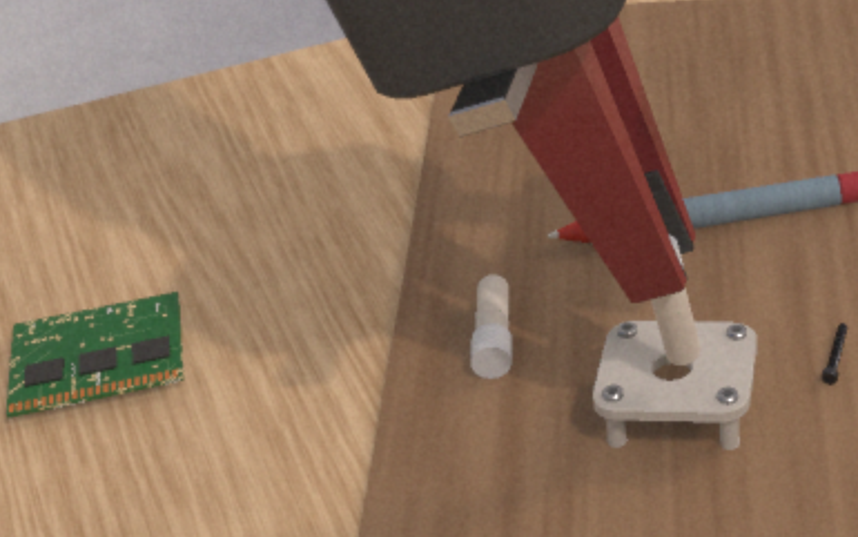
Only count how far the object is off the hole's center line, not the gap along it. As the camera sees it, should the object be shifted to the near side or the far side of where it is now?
the far side
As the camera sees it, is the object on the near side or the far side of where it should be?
the near side
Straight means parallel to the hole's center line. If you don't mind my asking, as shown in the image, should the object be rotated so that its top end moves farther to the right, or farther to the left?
Its top end should move 8° farther to the right.
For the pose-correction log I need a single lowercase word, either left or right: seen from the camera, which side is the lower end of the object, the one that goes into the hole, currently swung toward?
right
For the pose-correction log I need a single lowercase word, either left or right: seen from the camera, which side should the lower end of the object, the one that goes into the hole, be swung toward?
left
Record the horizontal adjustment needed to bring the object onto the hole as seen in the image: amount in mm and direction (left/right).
4 mm left
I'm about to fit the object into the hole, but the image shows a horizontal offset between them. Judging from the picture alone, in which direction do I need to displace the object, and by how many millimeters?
Left, 4 mm.
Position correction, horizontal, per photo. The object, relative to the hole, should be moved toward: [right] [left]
Left
